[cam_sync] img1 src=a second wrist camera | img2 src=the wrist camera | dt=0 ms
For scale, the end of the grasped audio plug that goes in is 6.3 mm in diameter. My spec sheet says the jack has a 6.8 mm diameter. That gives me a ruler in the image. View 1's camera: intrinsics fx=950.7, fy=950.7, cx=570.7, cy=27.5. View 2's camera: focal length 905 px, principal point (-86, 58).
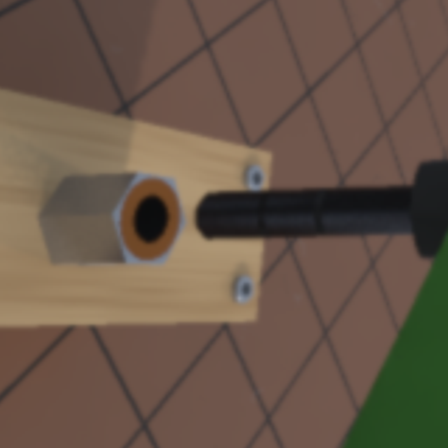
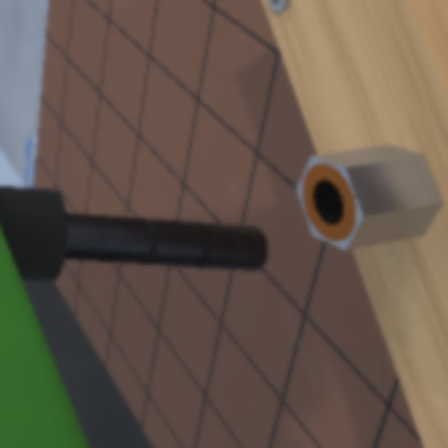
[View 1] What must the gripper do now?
Swing the grasped audio plug's back end 13 degrees closer to the camera, pivoting on its tip. Move the grasped audio plug 5 mm farther from the camera. Then guide it straight in.
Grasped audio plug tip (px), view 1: (202, 215)
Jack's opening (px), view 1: (151, 218)
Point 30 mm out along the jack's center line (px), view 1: (333, 212)
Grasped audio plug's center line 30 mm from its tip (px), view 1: (424, 209)
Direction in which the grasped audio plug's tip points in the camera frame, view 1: [-0.99, 0.05, 0.11]
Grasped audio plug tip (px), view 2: (261, 249)
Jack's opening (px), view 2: (328, 202)
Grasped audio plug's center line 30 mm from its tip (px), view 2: (53, 235)
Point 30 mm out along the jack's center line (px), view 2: (140, 233)
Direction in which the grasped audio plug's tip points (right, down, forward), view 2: [0.99, 0.09, 0.13]
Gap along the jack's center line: 13 mm
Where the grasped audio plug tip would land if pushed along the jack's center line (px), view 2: (341, 234)
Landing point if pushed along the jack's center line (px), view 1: (124, 218)
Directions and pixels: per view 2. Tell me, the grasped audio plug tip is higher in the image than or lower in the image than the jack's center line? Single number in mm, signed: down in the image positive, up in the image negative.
+5
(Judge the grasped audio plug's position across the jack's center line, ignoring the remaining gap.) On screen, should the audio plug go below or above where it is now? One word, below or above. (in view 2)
above
